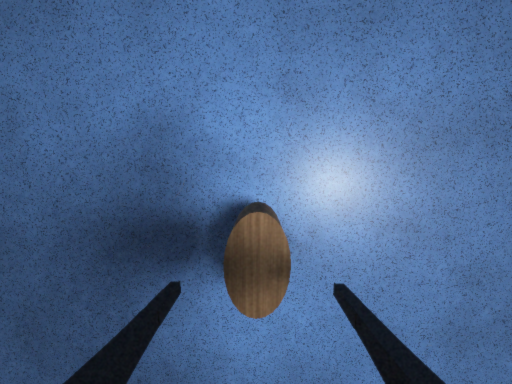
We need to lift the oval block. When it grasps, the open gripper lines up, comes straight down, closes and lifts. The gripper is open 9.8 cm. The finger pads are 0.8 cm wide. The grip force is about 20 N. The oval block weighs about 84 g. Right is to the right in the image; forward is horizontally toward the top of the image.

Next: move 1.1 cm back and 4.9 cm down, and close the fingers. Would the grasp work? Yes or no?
Yes
